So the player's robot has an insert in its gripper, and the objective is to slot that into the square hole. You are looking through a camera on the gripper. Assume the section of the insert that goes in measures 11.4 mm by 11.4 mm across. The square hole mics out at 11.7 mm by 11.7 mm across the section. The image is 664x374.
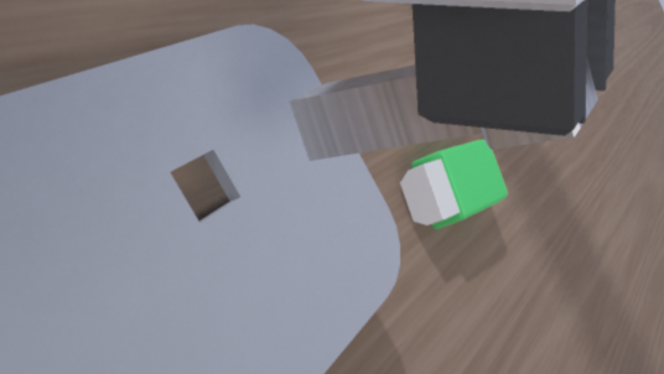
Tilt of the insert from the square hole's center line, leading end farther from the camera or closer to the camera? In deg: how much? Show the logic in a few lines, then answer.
Leading end at (317,120)
10 mm back along its center line: (362,112)
If it were straight, that would be at (358,101)
The difference has a component of 0.6 px farther from the camera
At about 3.39 px/mm, that's 0.6 / 3.39 = 0.2 mm
Its rear end leans asin(0.2 / 10) = 1° that way, so its leading end points closer to the camera
Answer: Closer, 1°

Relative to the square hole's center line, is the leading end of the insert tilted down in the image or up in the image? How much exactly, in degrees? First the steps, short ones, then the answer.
Leading end at (317,120)
10 mm back along its center line: (362,112)
If it were straight, that would be at (358,101)
The difference has a component of 11.7 px down in the image
At about 5.54 px/mm, that's 11.7 / 5.54 = 2.1 mm
Its rear end leans asin(2.1 / 10) = 12° that way, so its leading end points up in the image
Answer: Up, 12°

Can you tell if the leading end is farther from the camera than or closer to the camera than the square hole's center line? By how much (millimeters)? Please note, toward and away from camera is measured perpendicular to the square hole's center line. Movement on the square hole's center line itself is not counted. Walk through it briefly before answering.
Leading end at (317,120), square hole at (206,185)
Gap along the axis ≈ 33.3 mm
Pushed straight in, it lands at (196,177)
Its miss has a component of 6.1 px closer to the camera
Scale that way ≈ 4.21 px/mm
Offset = 6.1 / 4.21 = 1.4 mm
Answer: Closer, 1.4 mm

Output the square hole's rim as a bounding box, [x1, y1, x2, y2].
[169, 149, 240, 223]

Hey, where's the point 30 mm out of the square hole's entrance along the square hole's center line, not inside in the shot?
(314,135)

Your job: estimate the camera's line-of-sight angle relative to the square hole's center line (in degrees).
41°

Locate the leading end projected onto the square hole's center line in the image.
(327,129)

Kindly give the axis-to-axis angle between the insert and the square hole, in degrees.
12°
